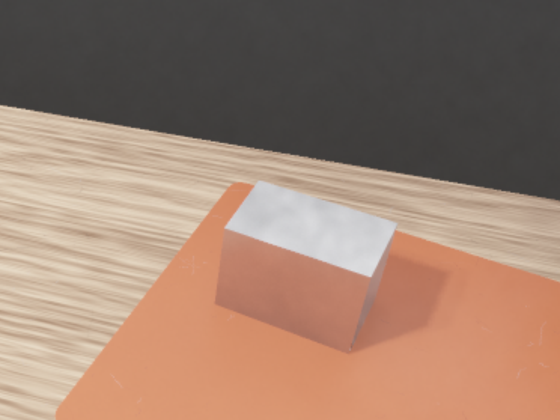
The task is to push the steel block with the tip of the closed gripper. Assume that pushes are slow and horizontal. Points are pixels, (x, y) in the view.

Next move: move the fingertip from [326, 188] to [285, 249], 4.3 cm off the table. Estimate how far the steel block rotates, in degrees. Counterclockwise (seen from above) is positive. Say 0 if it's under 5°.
22
